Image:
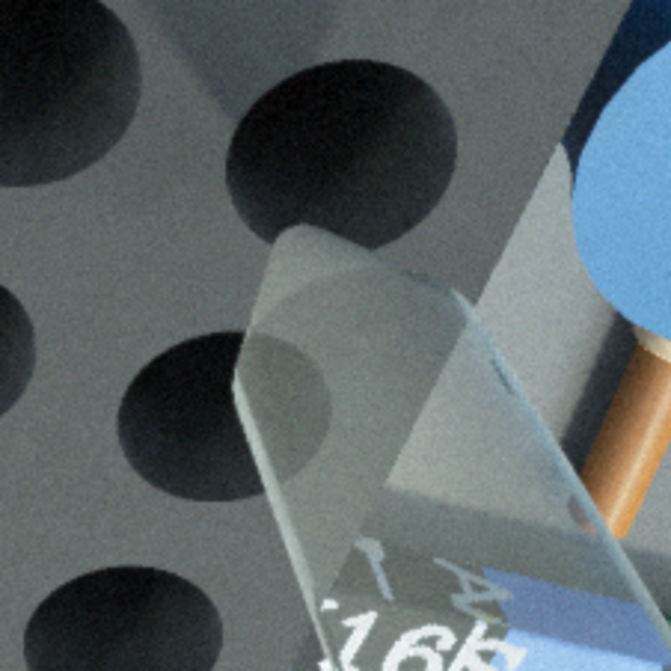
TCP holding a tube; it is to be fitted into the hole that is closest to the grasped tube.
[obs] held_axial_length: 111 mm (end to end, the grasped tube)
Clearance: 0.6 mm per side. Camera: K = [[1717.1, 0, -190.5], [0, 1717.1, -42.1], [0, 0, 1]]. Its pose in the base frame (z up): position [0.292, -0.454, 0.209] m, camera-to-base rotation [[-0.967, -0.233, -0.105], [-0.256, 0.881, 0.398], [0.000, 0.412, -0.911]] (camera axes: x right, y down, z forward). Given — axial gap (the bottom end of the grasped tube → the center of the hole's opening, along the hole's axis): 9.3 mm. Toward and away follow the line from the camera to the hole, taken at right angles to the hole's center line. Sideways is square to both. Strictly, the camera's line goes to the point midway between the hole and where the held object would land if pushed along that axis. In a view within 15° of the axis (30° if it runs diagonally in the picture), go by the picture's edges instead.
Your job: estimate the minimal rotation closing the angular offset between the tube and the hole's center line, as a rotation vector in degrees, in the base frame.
[-1, 0, 0]
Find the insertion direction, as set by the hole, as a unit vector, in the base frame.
[0.00, 0.00, -1.00]
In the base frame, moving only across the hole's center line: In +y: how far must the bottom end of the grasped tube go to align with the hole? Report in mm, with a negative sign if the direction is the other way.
-5.9
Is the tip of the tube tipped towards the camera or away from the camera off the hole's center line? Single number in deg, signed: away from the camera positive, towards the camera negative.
1
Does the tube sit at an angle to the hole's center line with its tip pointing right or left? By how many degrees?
0°
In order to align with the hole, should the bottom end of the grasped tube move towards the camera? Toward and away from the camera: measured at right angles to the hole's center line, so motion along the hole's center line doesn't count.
Yes
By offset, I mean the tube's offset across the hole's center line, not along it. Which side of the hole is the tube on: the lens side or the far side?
the far side
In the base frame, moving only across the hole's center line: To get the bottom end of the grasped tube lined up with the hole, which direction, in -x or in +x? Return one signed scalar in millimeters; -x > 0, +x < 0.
4.6
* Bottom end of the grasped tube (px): [301, 248]
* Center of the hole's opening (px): [341, 161]
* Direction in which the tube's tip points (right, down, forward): [0.00, -0.39, 0.92]
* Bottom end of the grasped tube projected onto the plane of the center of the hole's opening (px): [278, 198]
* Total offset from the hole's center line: 7.5 mm
